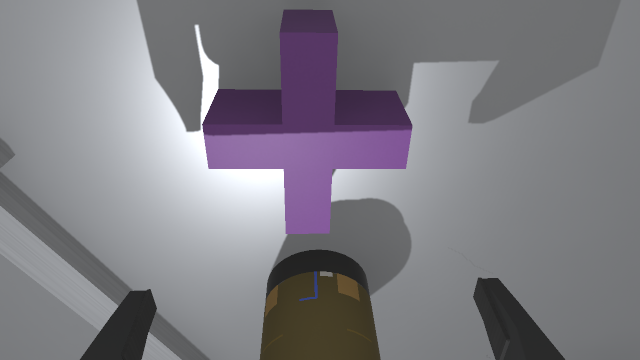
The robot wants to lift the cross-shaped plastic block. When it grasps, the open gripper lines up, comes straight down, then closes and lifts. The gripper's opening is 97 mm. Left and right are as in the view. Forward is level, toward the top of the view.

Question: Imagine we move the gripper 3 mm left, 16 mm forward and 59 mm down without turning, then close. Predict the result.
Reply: It's held firmly, and lifts cleanly.
